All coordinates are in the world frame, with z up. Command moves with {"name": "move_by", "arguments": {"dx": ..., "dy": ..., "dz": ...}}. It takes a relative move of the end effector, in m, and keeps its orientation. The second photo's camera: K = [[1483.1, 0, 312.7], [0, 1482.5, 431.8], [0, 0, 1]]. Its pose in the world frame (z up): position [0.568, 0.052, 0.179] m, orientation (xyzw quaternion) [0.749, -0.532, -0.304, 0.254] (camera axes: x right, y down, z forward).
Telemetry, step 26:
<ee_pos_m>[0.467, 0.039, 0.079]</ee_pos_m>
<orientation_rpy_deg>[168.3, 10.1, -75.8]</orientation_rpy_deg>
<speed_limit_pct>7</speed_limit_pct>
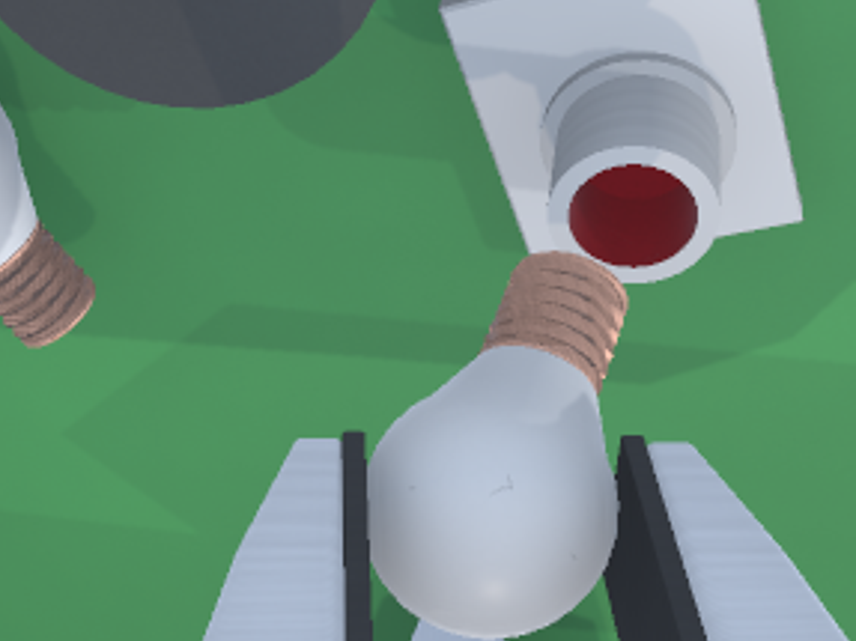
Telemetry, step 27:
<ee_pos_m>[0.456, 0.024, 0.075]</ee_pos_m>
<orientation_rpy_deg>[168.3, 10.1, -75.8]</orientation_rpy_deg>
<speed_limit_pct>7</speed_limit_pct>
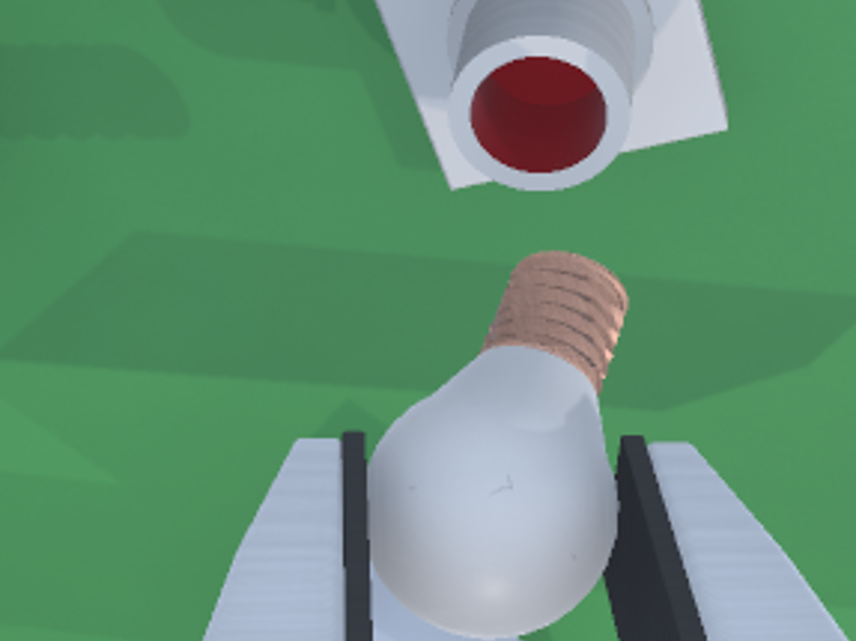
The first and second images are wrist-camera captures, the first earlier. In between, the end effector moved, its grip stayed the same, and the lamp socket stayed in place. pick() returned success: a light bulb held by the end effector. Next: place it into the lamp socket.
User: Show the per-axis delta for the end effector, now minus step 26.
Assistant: [-0.011, -0.015, -0.004]

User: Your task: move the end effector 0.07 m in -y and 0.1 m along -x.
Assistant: {"name": "move_by", "arguments": {"dx": -0.100, "dy": -0.070, "dz": 0.000}}
